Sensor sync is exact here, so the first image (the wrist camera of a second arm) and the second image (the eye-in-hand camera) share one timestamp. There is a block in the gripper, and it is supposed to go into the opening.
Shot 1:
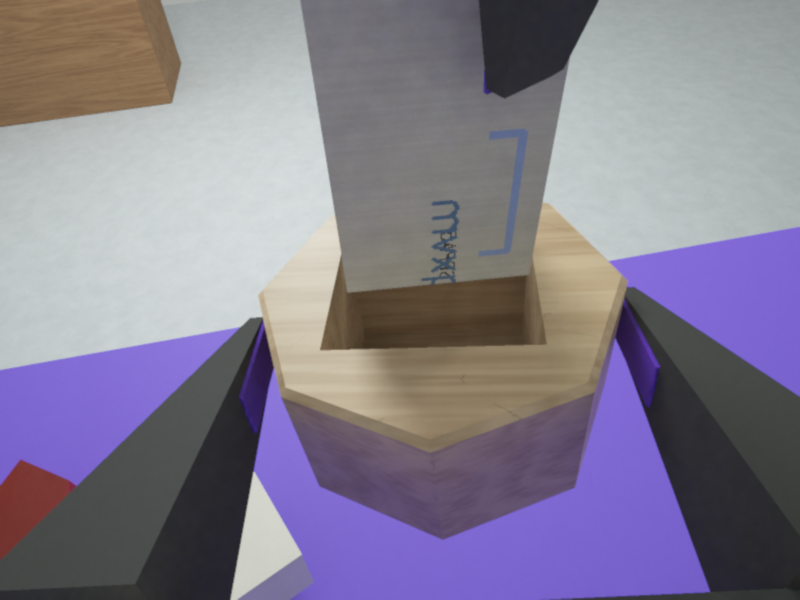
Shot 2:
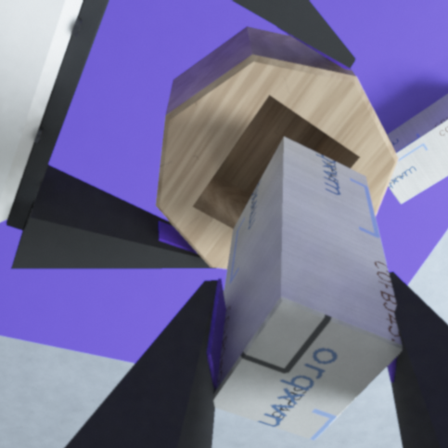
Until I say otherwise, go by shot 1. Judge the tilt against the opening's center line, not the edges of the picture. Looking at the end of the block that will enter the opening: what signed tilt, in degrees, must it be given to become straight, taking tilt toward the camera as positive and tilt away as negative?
5°
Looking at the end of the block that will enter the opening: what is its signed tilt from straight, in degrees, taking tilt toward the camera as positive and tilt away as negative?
-5°
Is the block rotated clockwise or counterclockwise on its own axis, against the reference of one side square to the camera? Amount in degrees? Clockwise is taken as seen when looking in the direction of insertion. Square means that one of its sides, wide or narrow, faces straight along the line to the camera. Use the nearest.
8° counterclockwise
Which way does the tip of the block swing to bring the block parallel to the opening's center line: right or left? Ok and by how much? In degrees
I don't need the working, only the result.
4° right
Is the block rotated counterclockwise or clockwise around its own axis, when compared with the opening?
Counterclockwise
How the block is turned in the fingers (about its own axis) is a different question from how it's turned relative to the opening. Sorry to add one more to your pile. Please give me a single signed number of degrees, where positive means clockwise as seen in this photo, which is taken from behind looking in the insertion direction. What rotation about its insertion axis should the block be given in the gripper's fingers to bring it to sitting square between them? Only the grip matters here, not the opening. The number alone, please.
-31
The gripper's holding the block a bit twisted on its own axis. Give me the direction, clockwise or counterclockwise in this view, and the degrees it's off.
Clockwise, 31°
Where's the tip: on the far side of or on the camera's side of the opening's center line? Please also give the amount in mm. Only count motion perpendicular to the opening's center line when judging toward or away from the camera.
8.0 mm to the far side
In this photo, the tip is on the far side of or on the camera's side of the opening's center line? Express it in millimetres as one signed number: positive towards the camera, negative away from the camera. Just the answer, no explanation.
-8.0
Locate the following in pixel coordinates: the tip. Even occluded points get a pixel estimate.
(429, 239)
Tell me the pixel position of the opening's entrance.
(432, 285)
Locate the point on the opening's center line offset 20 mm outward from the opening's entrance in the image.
(425, 212)
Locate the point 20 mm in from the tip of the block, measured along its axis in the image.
(429, 164)
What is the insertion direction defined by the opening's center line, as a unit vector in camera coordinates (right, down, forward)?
[0.11, 0.72, 0.69]
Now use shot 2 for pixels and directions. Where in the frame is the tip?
(296, 203)
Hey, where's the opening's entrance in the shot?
(274, 182)
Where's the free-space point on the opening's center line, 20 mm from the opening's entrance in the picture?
(280, 212)
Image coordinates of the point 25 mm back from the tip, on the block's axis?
(297, 247)
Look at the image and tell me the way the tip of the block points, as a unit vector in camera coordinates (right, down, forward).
[0.05, -0.63, 0.77]
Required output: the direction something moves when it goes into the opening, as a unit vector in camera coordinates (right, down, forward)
[-0.06, -0.61, 0.79]
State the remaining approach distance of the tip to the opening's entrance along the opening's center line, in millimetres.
7.1 mm
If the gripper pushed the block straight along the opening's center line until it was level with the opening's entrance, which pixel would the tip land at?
(293, 193)
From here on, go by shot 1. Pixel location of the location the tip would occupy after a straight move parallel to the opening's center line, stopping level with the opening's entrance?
(431, 262)
